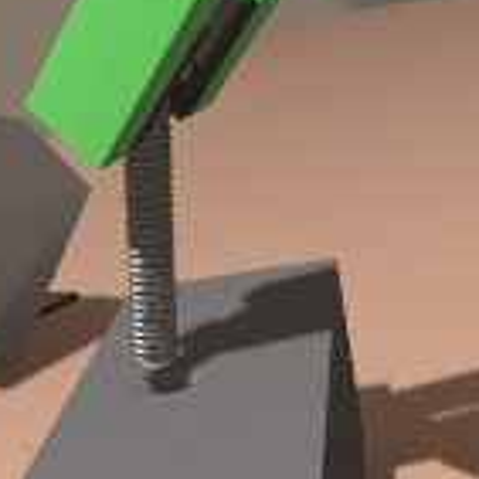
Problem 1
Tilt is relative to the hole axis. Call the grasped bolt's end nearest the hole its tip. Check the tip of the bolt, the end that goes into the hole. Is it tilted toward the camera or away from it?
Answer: Away from it
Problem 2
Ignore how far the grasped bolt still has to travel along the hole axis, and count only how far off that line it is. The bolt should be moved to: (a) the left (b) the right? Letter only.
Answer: b
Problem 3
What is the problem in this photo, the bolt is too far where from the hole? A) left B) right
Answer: A
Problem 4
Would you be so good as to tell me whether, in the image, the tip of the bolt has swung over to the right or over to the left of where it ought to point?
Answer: It has swung 8° over to the left.
